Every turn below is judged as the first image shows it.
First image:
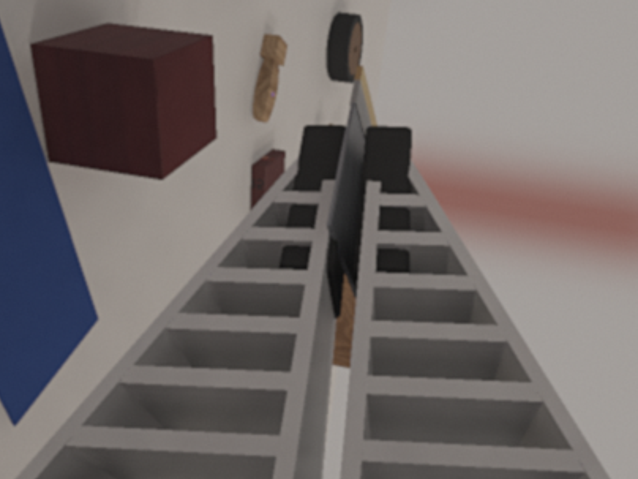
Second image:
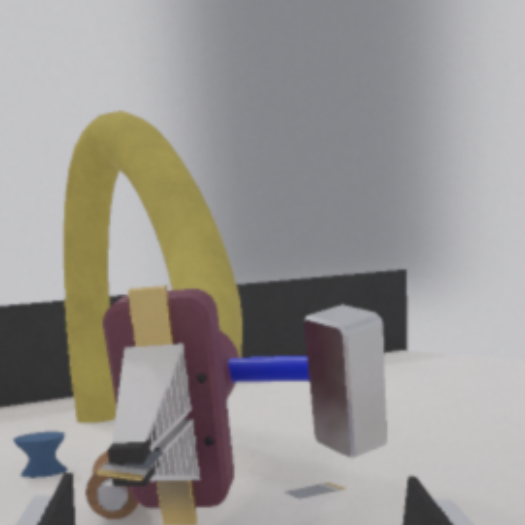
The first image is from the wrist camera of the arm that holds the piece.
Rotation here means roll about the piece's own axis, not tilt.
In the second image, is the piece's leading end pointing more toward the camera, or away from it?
Toward
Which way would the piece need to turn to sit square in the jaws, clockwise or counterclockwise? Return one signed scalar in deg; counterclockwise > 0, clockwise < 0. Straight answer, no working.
-9
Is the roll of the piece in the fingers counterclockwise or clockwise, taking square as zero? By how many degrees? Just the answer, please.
Counterclockwise, 9°
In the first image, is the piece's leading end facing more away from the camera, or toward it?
Away
